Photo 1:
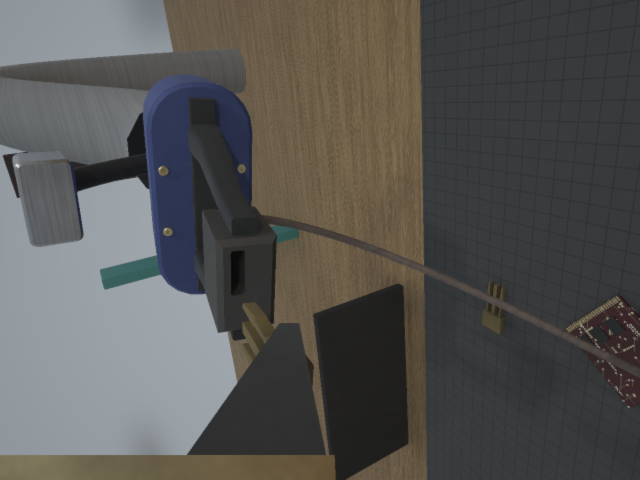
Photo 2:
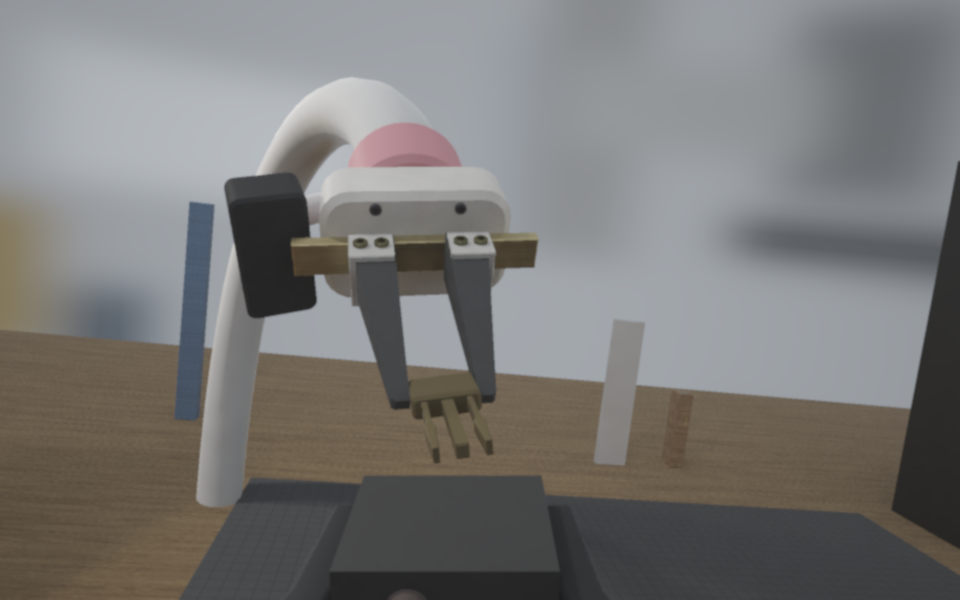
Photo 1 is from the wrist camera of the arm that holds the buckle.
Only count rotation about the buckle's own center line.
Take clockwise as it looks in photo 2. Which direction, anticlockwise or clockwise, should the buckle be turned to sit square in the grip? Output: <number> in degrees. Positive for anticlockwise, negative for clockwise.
-3.9

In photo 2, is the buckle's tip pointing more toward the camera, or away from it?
Toward

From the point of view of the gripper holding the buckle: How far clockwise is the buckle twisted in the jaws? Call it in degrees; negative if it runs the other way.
+3.9
